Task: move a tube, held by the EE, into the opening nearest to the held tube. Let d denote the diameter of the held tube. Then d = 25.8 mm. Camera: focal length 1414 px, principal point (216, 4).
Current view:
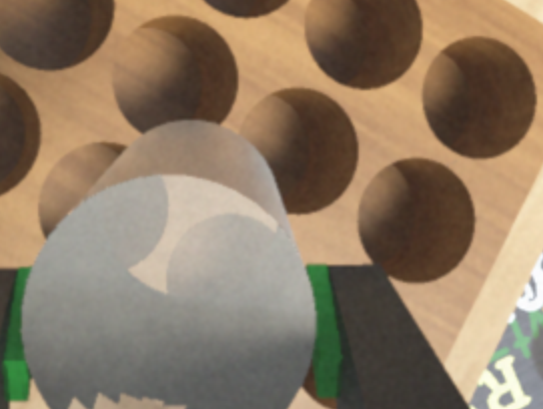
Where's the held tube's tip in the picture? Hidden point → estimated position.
(191, 207)

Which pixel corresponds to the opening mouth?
(104, 207)

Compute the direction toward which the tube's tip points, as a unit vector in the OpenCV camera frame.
[0.01, 0.02, 1.00]

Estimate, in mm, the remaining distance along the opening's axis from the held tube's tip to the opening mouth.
Hard to tell when looking along the axis: about 81 to 111 mm. A side view would settle it.

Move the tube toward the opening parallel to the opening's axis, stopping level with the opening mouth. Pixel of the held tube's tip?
(104, 185)

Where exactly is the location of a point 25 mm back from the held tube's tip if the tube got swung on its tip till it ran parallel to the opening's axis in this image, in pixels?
(230, 217)

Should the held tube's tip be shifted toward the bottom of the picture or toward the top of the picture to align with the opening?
Down

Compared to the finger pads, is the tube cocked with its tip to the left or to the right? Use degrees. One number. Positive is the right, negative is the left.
2

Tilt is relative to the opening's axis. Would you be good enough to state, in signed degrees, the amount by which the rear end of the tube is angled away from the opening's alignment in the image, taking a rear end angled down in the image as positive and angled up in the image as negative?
+4°

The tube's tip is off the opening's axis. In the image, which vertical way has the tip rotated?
Up

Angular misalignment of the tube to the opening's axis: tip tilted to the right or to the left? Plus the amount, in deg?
13 degrees right

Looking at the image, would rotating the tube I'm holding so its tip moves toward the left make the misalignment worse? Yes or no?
No
